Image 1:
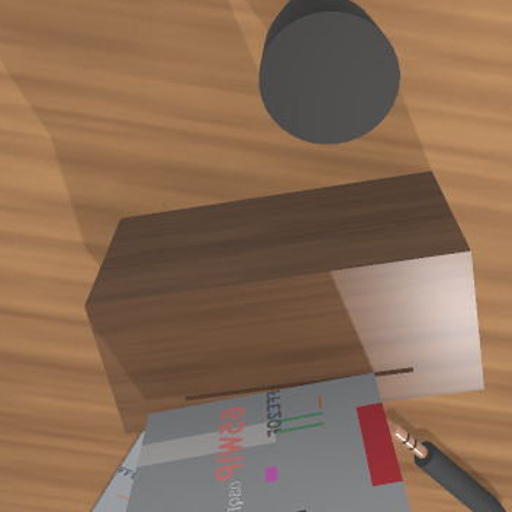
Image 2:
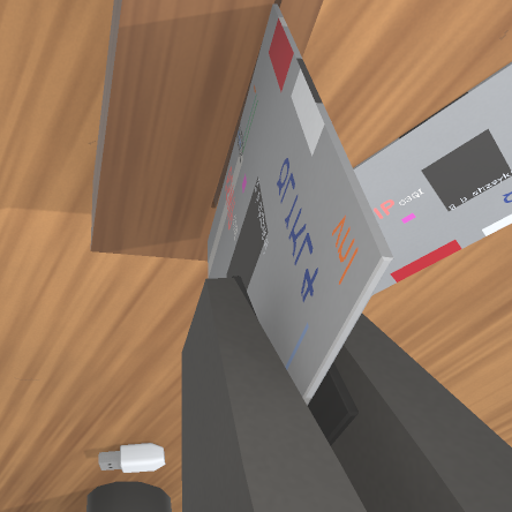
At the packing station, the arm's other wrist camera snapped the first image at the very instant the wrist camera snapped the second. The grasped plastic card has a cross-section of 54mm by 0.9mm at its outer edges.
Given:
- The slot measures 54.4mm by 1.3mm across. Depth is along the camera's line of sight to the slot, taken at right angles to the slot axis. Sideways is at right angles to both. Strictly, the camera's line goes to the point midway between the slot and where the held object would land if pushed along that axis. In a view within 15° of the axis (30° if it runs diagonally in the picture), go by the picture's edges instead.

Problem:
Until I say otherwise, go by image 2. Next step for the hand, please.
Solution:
Tilt the grasped plastic card's rear end 4° right and 6° away from the camera, pivoting on its tip. Shift the grasped plastic card 5.0 mm right and 7.3 mm toward the camera. Then push it straight in.
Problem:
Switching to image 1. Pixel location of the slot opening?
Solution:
(297, 384)
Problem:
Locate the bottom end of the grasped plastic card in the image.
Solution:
(261, 394)
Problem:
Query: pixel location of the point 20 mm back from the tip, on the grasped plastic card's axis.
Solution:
(261, 459)
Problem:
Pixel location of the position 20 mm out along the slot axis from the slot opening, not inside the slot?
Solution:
(301, 458)
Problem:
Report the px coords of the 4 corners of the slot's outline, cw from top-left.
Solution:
(188, 396), (408, 367), (409, 372), (190, 400)
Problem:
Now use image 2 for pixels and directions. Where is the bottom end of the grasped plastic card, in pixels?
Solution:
(236, 141)
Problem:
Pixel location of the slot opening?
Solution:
(247, 99)
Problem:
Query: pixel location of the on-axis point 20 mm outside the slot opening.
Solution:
(266, 143)
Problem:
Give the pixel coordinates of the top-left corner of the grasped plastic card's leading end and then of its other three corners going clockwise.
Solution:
(270, 12), (275, 12), (212, 237), (208, 237)
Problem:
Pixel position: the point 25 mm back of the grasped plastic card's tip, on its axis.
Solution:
(243, 194)
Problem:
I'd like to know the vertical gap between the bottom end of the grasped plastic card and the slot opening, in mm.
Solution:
1.4
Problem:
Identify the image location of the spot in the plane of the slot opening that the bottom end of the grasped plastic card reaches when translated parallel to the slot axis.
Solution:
(235, 138)
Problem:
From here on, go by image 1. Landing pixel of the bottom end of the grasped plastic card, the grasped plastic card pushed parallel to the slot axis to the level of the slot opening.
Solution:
(261, 389)
